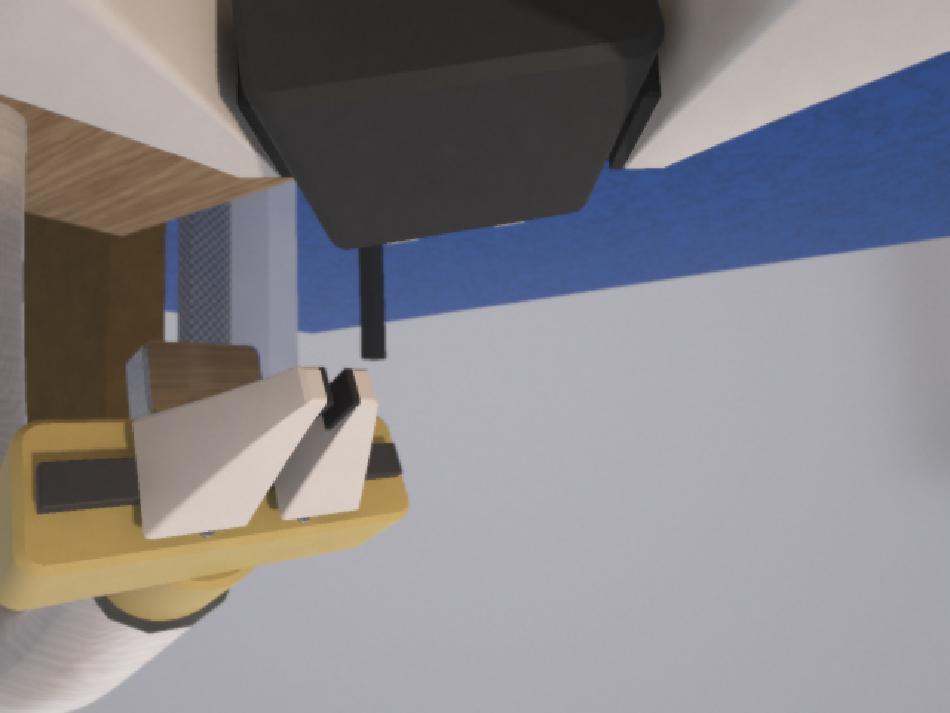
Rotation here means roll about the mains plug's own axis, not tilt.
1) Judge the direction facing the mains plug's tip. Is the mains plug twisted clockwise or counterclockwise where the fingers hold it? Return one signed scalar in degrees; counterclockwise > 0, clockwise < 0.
-8
